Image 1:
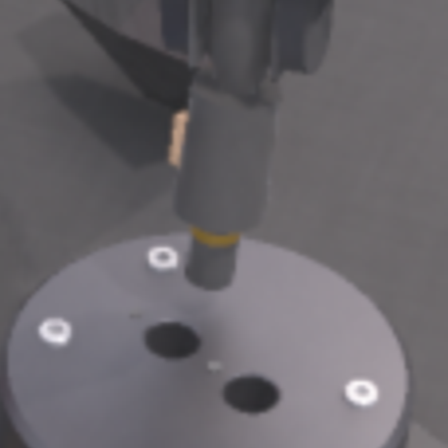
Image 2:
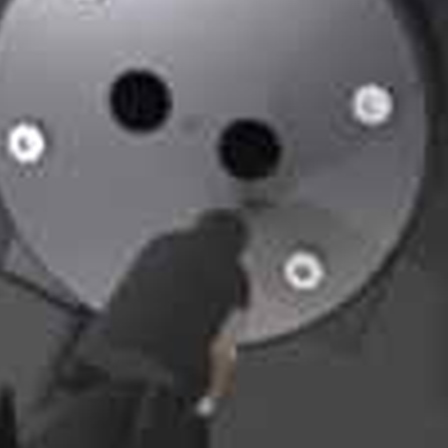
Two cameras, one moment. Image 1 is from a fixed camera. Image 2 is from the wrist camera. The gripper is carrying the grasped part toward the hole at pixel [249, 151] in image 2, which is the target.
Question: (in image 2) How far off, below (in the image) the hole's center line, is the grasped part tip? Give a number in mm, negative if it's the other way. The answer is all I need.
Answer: 8.7
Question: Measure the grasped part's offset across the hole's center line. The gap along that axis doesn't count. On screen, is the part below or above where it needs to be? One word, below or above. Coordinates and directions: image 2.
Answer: below
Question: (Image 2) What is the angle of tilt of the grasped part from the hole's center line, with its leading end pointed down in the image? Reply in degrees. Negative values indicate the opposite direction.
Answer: -8
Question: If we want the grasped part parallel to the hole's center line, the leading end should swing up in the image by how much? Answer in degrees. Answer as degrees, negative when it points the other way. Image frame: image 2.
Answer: -8
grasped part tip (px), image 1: [209, 277]
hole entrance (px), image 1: [172, 338]
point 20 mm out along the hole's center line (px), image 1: [182, 235]
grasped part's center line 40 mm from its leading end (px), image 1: [243, 41]
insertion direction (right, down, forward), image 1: [-0.03, 0.68, 0.73]
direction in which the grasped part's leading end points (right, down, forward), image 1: [-0.08, 0.77, 0.63]
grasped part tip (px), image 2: [221, 233]
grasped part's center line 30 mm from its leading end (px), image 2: [131, 390]
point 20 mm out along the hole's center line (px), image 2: [200, 201]
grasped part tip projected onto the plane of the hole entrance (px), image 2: [234, 218]
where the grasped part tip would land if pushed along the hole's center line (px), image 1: [206, 306]
